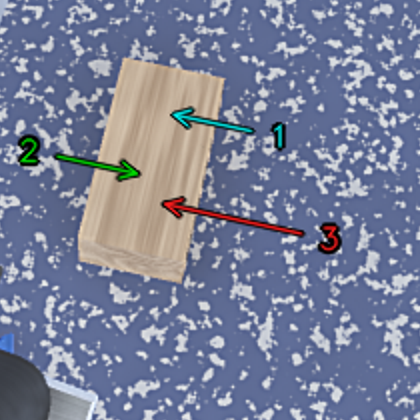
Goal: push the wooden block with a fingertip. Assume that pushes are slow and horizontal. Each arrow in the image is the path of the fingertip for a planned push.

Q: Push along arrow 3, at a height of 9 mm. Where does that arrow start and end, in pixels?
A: From [301, 233] to [165, 204]

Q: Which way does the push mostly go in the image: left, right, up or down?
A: left

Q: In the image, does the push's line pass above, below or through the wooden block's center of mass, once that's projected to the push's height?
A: Below it

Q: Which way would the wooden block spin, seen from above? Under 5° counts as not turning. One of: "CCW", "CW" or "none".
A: CW
